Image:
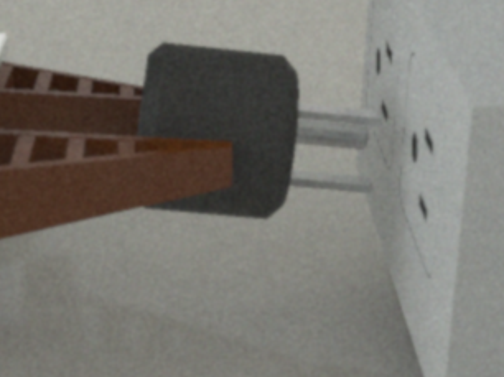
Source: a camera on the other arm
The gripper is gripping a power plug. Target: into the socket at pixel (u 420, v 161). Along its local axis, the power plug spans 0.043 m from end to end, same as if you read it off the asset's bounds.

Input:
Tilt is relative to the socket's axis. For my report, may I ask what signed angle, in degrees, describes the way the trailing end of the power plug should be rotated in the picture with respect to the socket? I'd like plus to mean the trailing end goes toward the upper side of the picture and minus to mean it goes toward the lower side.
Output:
-5.5°
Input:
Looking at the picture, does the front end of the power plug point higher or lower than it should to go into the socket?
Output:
lower
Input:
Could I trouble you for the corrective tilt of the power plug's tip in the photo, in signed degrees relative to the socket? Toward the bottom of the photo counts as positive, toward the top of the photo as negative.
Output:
-5.5°
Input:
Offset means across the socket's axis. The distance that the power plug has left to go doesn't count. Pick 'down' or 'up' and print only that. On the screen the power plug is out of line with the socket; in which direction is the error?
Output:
up
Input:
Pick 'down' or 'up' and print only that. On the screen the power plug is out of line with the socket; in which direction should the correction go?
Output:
down
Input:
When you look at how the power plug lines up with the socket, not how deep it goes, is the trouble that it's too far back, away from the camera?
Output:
Yes
